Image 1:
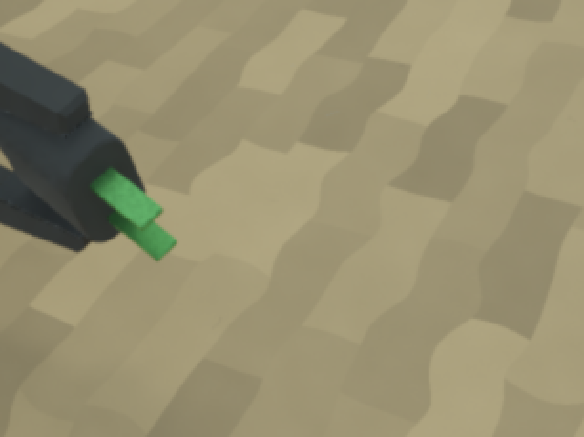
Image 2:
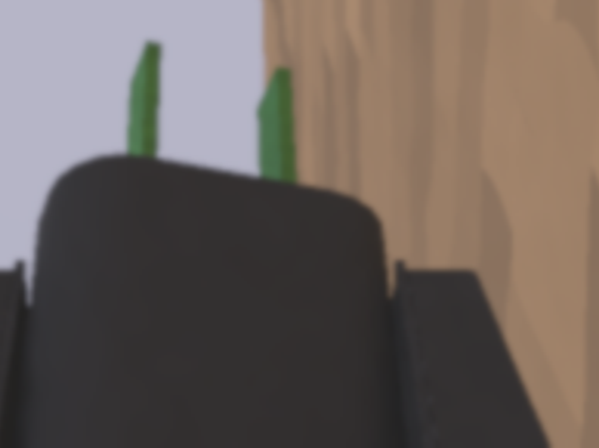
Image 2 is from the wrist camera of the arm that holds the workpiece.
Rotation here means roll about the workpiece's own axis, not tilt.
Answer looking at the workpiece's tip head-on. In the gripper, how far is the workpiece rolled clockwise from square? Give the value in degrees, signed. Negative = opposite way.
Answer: -16

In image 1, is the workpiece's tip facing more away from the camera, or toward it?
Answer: toward

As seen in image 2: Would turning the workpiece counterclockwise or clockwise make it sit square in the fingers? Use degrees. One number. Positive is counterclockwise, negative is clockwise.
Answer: 16

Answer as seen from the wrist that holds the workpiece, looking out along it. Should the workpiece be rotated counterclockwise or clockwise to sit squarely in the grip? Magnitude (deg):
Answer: counterclockwise, 16 deg
